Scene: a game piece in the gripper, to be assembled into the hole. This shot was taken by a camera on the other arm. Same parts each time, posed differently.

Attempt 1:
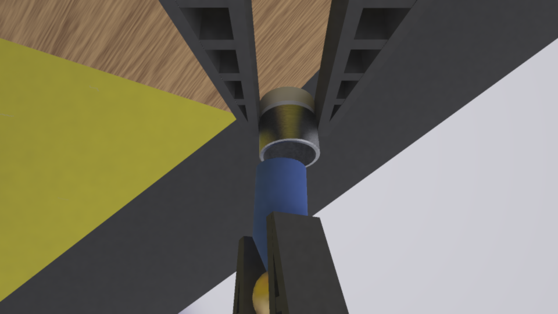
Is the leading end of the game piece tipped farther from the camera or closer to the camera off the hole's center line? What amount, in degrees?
closer, 1°

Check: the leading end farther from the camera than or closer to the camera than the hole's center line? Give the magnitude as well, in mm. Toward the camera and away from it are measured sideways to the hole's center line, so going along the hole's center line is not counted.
farther, 0.7 mm

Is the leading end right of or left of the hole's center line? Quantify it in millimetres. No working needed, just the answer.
left, 3.1 mm
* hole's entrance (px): [289, 156]

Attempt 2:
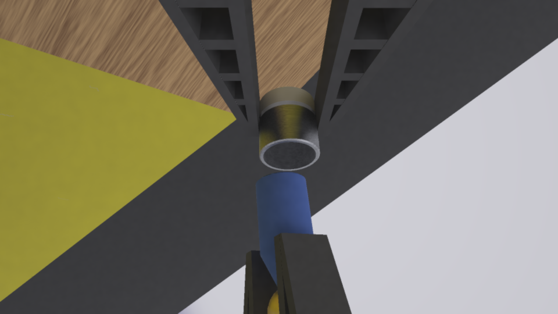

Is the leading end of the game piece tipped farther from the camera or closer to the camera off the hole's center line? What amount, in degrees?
closer, 4°

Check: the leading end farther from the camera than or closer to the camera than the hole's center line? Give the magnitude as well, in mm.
farther, 2.7 mm

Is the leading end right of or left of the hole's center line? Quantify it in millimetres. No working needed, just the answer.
left, 3.4 mm
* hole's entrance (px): [289, 156]

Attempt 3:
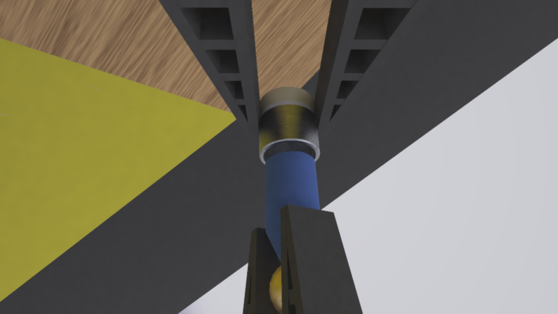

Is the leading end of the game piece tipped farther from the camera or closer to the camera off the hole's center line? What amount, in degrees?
0°

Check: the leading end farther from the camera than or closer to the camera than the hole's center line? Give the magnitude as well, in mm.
0.0 mm

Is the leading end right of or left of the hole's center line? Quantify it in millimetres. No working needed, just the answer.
0.0 mm
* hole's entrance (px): [289, 156]

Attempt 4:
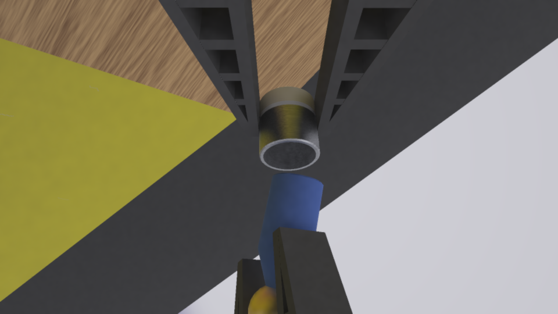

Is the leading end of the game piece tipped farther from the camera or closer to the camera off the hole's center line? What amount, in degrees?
closer, 13°

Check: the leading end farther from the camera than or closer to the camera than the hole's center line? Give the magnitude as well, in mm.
closer, 0.3 mm

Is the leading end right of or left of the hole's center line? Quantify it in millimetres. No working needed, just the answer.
right, 2.3 mm
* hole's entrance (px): [289, 156]

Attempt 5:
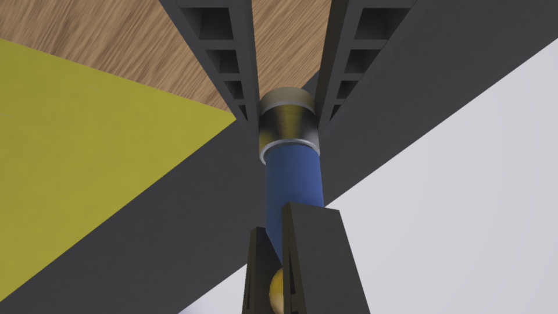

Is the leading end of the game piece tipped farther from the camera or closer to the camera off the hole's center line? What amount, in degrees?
0°

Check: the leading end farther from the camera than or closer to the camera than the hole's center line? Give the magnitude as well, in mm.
closer, 6.9 mm

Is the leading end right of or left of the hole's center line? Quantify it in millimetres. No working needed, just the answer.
right, 0.9 mm
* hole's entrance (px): [289, 156]
